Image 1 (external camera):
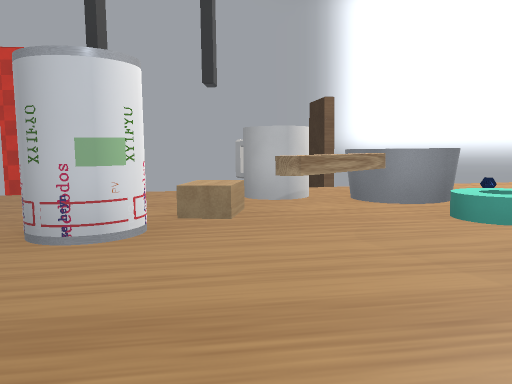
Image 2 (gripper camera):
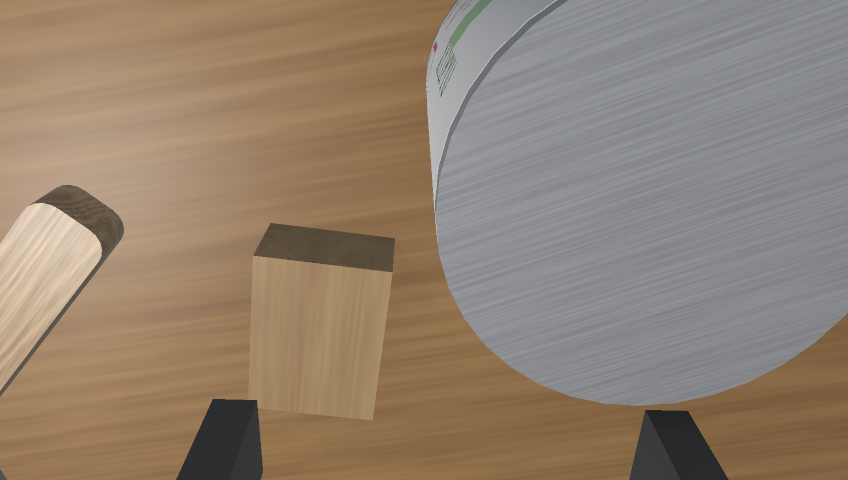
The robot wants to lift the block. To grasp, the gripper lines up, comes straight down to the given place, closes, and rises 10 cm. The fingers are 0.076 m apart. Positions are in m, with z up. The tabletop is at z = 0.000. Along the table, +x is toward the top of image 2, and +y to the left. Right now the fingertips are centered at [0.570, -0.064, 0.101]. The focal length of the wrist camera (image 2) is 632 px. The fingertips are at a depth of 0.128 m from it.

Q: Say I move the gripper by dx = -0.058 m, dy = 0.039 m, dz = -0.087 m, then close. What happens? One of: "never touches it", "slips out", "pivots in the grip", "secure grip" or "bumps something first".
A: secure grip

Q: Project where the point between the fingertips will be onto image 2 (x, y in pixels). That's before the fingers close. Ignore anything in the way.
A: [329, 396]

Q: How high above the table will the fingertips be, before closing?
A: 0.014 m

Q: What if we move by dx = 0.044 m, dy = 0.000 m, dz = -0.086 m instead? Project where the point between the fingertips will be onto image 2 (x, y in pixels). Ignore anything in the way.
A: [438, 120]

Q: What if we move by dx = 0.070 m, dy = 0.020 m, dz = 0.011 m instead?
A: [316, 104]

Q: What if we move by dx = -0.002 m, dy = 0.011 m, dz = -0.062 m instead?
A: [402, 295]
